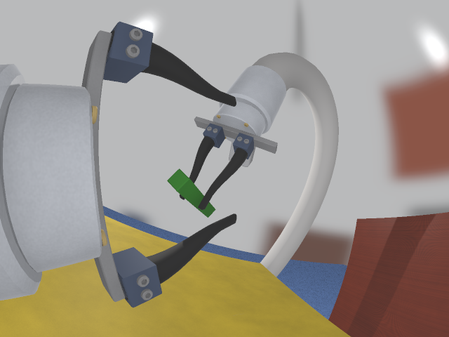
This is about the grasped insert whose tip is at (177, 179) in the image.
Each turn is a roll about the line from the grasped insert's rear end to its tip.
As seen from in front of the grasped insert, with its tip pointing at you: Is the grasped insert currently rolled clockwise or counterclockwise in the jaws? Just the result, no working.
Clockwise
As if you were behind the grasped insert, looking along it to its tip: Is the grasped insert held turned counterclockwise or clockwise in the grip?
Counterclockwise
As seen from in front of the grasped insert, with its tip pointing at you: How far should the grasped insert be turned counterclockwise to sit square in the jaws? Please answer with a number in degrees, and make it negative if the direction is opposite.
15
